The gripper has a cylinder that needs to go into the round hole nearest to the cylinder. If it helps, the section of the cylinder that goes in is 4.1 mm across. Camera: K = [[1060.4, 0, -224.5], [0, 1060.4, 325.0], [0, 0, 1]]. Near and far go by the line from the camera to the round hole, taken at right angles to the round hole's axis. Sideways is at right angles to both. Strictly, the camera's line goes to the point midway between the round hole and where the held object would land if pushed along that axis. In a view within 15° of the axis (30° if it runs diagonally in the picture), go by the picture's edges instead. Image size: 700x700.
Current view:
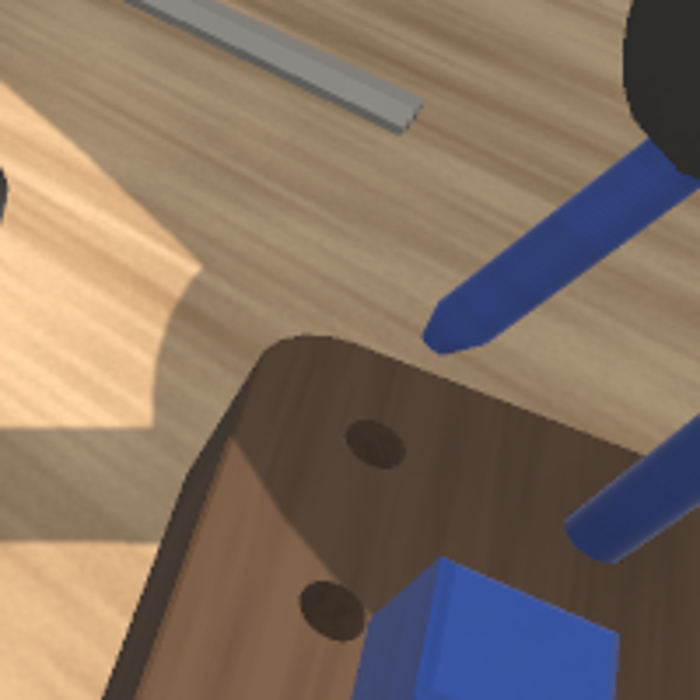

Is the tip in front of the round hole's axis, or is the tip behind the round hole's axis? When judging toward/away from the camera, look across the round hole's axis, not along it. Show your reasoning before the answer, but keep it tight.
Tip at (432, 345), round hole at (375, 443)
Gap along the axis ≈ 10.7 mm
Pushed straight in, it lands at (364, 427)
Its miss has a component of 7.5 px away from the viewer
Scale that way ≈ 9.77 px/mm
Offset = 7.5 / 9.77 = 0.8 mm
Answer: behind
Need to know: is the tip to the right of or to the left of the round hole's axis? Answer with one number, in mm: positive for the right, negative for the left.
-1.3
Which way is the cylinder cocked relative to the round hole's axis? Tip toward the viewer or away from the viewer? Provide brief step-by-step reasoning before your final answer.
If it were straight, the cylinder would be seen about 48° from end-on
It's seen about 76° from end-on
Its back end leans 76 - 48 = 28° away from the viewer, so its tip points toward the viewer
Answer: toward
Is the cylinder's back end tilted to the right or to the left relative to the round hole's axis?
right
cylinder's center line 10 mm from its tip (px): (563, 246)
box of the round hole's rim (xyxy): [345, 419, 405, 468]
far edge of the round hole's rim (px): (389, 427)
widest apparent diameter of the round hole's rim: 65 px
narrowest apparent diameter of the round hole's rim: 43 px
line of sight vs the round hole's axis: 42°
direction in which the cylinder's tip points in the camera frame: [-0.49, 0.65, 0.58]
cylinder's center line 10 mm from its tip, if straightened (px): (511, 249)
